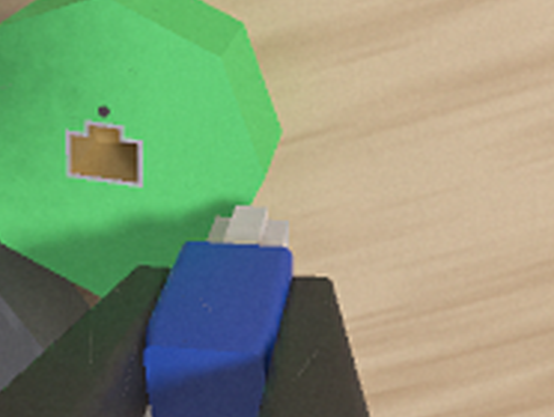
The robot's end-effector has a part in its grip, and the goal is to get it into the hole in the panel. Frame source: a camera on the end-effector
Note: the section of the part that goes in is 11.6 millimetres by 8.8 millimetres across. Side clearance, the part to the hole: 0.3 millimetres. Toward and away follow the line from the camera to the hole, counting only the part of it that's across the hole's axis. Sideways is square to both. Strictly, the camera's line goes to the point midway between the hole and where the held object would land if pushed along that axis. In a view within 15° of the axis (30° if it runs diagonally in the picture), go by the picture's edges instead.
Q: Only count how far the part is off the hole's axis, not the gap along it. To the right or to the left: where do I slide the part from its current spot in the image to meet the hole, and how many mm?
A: To the left, 27.3 mm
